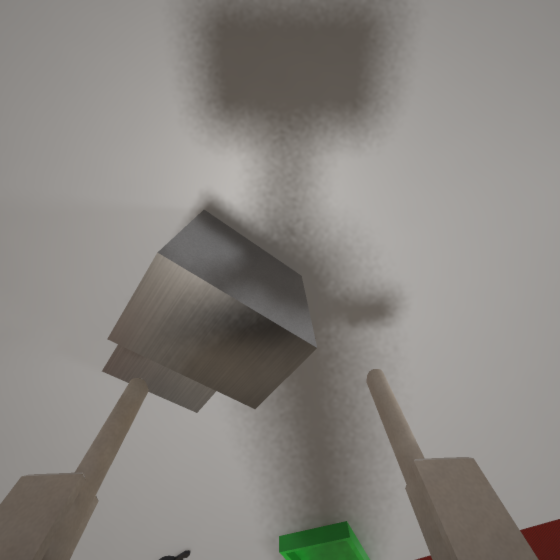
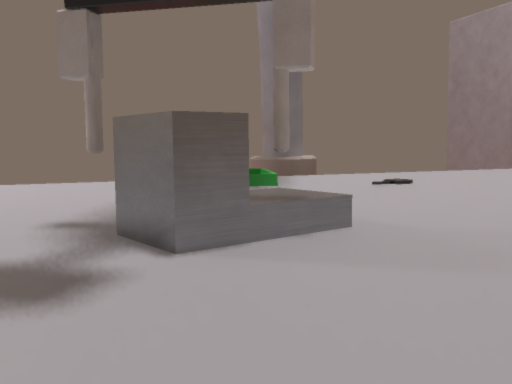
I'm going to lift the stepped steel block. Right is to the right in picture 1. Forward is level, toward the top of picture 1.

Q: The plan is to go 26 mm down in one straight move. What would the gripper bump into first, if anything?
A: The stepped steel block
